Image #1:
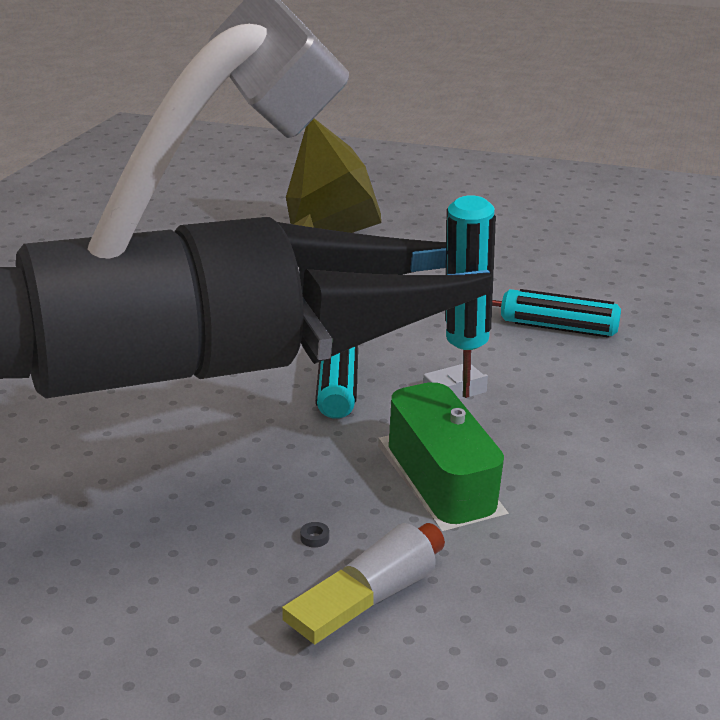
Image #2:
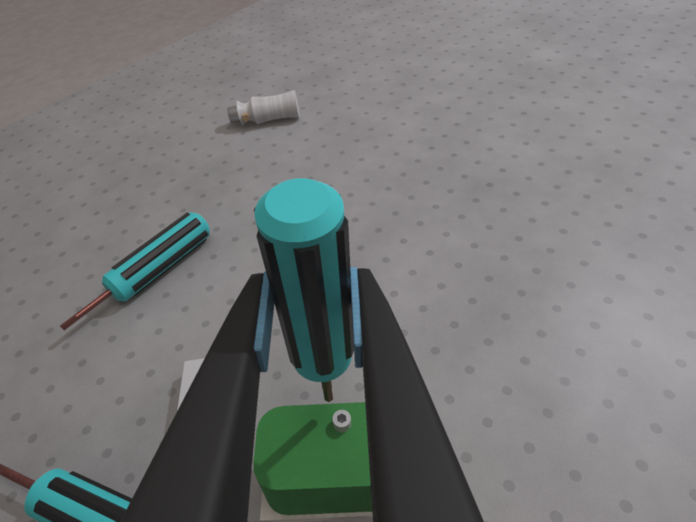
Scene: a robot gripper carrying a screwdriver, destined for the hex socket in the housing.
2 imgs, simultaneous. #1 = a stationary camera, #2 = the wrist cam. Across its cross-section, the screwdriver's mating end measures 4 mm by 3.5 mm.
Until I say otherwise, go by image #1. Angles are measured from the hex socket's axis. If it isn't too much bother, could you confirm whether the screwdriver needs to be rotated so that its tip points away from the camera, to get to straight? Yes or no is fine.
No
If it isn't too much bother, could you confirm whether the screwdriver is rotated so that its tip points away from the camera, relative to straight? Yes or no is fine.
Yes
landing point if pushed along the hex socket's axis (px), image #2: (329, 404)
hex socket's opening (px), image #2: (341, 418)
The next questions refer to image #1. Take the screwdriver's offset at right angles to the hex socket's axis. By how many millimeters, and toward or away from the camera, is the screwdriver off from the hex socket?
7.5 mm away from the camera.
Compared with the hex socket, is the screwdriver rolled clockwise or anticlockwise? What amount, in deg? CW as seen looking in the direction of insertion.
anticlockwise, 2 degrees
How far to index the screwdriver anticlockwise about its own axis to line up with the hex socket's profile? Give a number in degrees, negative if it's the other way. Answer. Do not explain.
-2
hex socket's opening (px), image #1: (458, 412)
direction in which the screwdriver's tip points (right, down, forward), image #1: [0.03, 0.82, 0.57]
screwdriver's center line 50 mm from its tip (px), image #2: (318, 334)
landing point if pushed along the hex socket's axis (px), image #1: (465, 404)
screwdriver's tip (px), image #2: (328, 397)
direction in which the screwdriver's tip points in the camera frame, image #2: [0.05, 0.64, 0.77]
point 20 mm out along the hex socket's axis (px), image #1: (461, 380)
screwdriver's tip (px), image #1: (466, 396)
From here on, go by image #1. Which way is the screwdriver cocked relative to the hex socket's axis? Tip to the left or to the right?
right
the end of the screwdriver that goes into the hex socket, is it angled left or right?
right
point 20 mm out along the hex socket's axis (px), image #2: (339, 394)
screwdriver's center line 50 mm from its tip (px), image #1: (468, 314)
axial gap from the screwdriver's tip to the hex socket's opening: 5.4 mm
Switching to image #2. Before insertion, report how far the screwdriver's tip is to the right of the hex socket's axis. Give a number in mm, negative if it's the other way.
-4.3
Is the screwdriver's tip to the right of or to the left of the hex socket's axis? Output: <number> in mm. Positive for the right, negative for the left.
-4.3
